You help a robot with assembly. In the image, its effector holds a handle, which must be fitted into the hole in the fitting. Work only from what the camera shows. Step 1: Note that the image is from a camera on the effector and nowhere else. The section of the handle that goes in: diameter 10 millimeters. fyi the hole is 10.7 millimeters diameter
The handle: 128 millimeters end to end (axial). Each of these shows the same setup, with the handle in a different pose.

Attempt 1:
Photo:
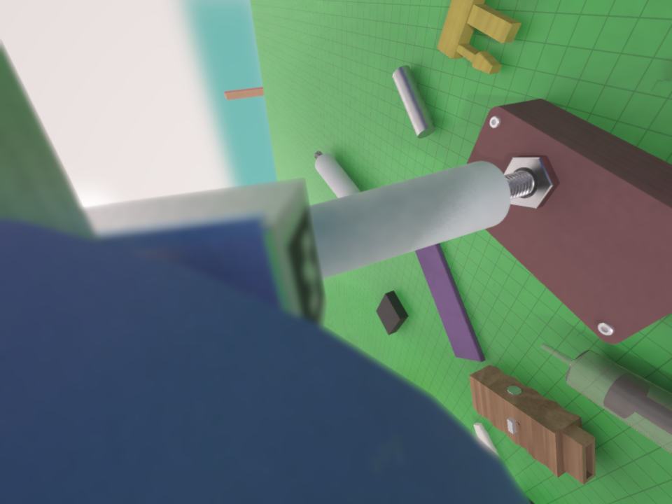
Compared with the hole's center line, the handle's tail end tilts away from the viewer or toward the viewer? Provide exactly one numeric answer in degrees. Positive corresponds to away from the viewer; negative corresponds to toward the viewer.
0.0

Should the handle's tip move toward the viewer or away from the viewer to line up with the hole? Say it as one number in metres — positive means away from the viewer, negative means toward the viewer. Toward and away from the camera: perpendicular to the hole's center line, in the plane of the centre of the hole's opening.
0.0000

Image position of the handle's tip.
(523, 183)

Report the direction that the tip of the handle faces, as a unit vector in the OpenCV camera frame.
[0.91, -0.28, 0.30]

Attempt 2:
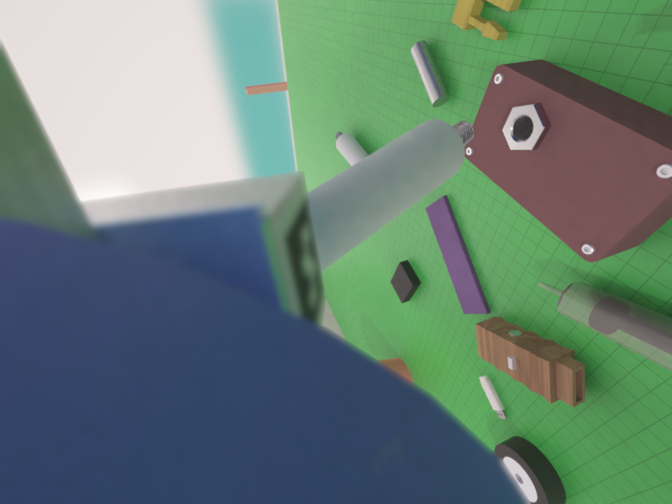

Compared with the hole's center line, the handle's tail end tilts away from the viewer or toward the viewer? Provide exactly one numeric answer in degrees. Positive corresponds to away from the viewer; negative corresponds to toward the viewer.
-17.9

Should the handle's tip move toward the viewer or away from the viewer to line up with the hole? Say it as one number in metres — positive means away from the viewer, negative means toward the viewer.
-0.0022

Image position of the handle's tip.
(464, 131)

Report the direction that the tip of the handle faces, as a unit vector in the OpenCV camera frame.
[0.72, -0.53, 0.44]

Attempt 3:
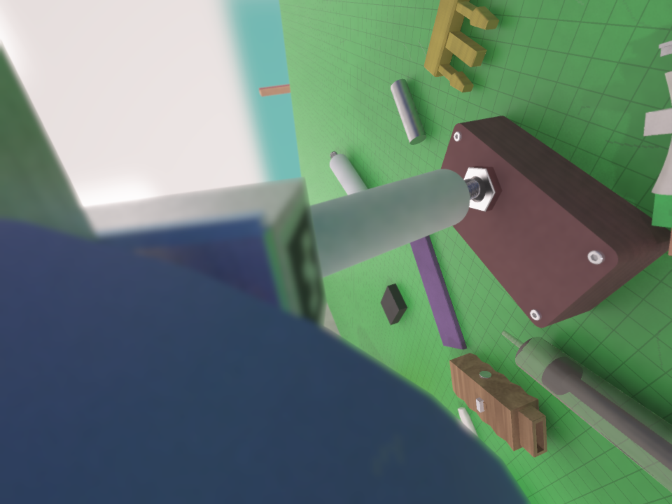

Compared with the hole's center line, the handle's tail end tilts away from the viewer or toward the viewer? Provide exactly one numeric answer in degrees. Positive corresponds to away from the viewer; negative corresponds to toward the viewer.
-20.3

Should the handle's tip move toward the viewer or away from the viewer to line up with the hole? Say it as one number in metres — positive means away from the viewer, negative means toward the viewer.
-0.0013

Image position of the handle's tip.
(470, 188)

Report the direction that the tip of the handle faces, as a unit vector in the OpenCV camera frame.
[0.79, -0.30, 0.53]
